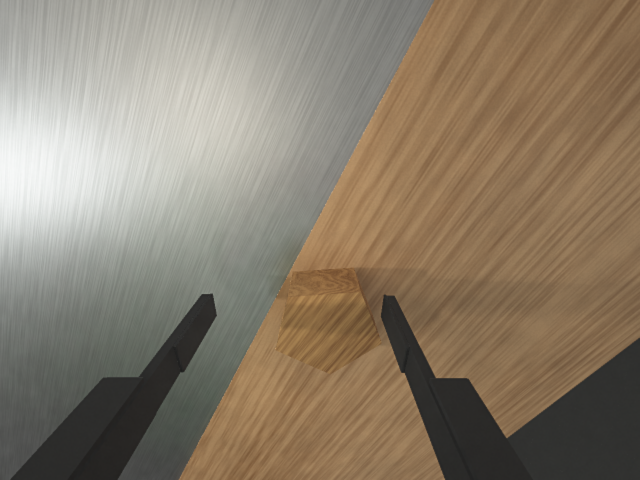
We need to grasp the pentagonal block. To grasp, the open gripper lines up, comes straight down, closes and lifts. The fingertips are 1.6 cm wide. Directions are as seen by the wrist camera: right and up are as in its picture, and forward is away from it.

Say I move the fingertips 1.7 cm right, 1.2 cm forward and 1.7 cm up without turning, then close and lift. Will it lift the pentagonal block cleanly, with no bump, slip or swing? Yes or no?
Yes

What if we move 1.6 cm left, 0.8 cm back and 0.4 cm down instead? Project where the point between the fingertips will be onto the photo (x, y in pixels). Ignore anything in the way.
(270, 315)
